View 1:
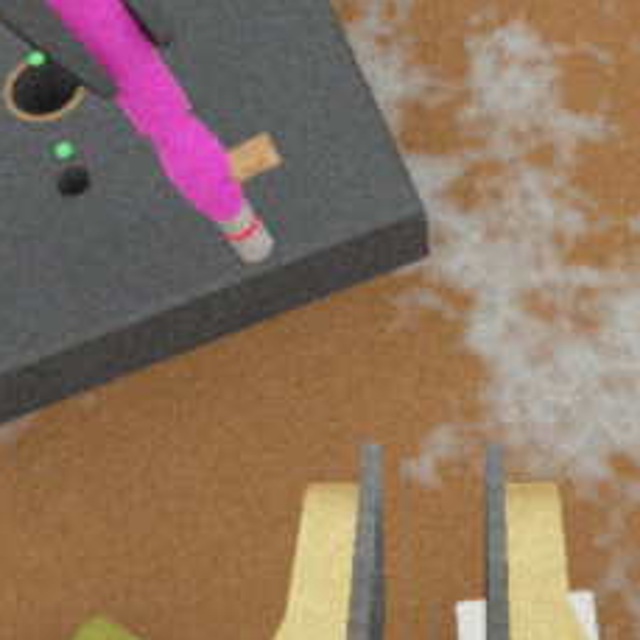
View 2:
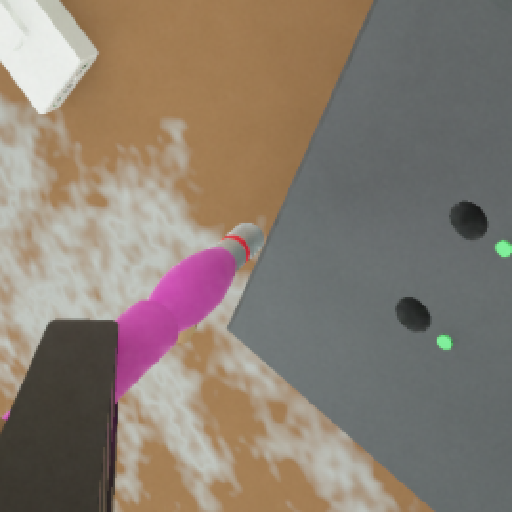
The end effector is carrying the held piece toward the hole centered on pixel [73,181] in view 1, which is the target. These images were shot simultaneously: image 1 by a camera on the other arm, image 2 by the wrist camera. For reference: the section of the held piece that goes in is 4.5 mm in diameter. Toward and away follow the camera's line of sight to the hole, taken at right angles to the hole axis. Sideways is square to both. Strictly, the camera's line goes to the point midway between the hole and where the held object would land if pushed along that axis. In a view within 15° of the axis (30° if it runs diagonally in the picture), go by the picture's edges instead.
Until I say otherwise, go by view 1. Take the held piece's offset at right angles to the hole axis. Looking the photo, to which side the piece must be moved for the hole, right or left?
Left
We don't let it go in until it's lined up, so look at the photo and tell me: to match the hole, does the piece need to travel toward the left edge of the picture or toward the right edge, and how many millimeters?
Toward the left edge, 20 mm
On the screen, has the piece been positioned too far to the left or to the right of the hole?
It has been positioned too far to the right.
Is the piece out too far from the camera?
No
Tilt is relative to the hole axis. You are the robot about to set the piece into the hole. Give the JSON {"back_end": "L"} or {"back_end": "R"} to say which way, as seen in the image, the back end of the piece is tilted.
{"back_end": "L"}
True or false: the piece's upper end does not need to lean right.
false
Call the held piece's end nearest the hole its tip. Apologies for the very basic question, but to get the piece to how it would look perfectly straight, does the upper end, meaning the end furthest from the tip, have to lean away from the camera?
No
